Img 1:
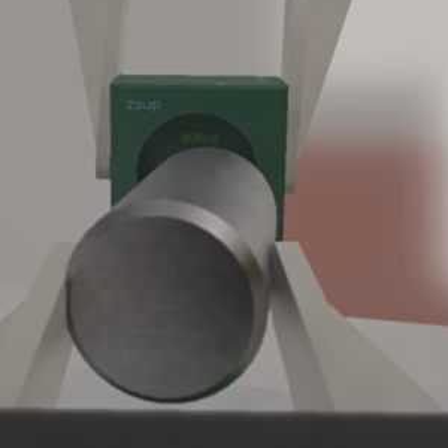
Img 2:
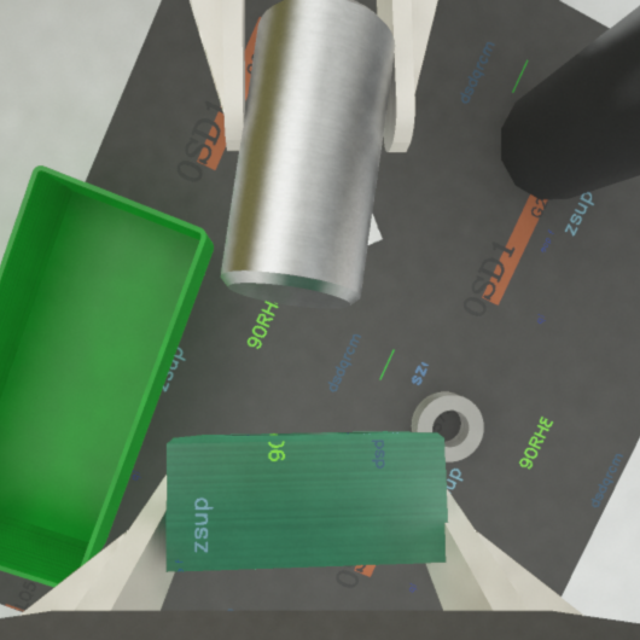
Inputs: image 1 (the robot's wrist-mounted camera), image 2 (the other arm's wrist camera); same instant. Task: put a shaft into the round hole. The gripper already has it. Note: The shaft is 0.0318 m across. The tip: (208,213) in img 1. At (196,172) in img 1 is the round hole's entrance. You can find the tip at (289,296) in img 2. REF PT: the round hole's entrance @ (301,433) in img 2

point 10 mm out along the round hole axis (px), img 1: (197,182)
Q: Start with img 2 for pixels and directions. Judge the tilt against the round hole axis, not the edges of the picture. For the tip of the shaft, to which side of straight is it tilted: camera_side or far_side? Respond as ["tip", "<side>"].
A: ["tip", "far_side"]
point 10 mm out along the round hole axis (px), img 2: (300,387)
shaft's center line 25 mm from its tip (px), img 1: (193,242)
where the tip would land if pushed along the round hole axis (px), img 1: (203,178)
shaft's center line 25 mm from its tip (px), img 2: (305,188)
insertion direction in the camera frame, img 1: [0.00, -0.16, 0.99]
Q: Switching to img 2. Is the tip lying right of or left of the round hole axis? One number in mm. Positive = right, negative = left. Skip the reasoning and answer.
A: -2.0
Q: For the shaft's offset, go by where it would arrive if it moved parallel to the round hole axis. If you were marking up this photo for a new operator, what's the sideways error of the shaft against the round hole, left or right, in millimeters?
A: Left, 2.0 mm
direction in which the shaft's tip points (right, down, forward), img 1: [0.16, -0.08, 0.98]
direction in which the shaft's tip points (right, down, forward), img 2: [-0.14, 0.99, -0.04]
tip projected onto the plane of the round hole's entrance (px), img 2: (291,434)
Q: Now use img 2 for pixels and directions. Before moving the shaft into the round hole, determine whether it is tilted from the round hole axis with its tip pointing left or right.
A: left
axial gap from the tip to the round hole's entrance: 30.7 mm
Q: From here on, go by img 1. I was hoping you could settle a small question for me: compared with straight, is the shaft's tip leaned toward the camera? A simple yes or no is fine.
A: No
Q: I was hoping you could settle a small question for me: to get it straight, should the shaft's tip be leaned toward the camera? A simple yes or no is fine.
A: Yes
